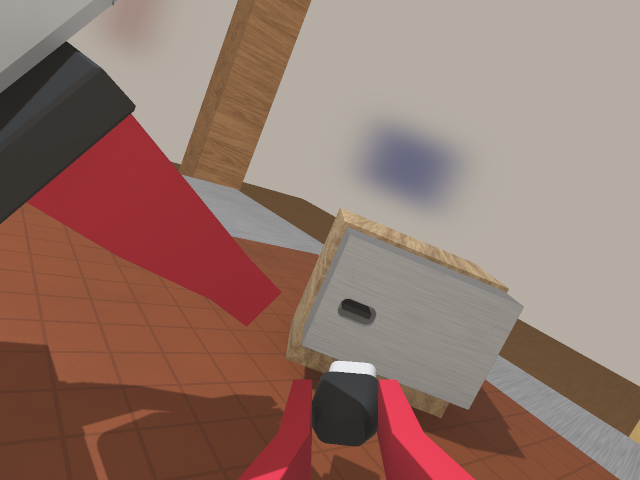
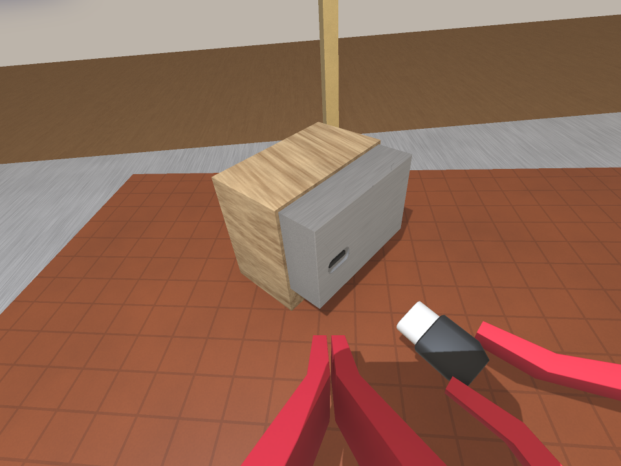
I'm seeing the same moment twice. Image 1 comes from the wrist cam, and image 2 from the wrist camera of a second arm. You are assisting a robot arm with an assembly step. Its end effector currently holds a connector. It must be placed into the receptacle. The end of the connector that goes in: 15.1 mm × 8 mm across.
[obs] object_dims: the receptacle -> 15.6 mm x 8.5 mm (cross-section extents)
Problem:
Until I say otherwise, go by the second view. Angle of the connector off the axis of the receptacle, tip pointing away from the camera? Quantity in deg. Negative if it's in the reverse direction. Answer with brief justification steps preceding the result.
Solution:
If it were straight, the connector would be seen about 79° from end-on
It's seen about 76° from end-on
Its rear end leans 79 - 76 = 3° closer to the camera, so its tip points farther from the camera
Answer: +3
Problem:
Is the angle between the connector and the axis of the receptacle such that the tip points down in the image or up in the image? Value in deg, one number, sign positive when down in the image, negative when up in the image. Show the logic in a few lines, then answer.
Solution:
Tip at (408, 315)
30 mm back along its center line: (473, 369)
If it were straight, that would be at (481, 358)
The difference has a component of 13.2 px down in the image
At about 2.72 px/mm, that's 13.2 / 2.72 = 4.9 mm
Its rear end leans asin(4.9 / 30) = 9° that way, so its tip points up in the image
Answer: -9
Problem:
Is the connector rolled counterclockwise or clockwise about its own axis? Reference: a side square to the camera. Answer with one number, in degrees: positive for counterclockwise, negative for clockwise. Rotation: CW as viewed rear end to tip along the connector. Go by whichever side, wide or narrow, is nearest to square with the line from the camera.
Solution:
-10
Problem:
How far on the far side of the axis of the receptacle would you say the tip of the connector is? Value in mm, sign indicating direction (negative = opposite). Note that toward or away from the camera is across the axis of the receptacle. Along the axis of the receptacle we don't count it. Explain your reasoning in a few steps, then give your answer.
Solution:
The second view: tip at (408, 315), receptacle at (339, 260)
The first view: tip at (353, 372), receptacle at (357, 312)
Let g be the gap along the axis, d the offset away from the second view's camera, and s the offset downward in the second view
s ≈ 5.6 mm
In the second view it looks 36.6 mm out along the axis: 0.9 g + 0.43 d - 0.01 s = 36.6
In the first view it looks 18.6 mm out along the axis: 0.37 g + 0.93 d + 0.01 s = 18.6
Solving: g = 38.5 mm, d = 4.6 mm
Answer: +4.6
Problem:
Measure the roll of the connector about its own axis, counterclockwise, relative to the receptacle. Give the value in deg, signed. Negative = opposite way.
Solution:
+23
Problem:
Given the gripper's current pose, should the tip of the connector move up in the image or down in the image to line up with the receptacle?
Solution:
Up
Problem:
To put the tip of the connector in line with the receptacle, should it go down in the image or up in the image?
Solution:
Up
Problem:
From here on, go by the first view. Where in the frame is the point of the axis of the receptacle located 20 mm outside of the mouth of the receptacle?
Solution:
(361, 332)
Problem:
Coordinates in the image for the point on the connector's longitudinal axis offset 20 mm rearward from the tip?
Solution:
(345, 406)
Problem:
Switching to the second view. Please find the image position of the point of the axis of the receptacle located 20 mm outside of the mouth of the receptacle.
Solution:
(374, 280)
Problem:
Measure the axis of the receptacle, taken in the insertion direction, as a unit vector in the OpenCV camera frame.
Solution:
[-0.74, -0.40, 0.53]
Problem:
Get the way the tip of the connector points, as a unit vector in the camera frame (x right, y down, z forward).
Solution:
[-0.62, -0.52, 0.59]
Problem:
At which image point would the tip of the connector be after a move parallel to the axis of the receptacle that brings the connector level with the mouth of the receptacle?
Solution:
(336, 272)
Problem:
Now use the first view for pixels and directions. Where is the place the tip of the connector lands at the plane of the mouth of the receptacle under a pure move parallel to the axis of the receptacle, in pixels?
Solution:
(346, 326)
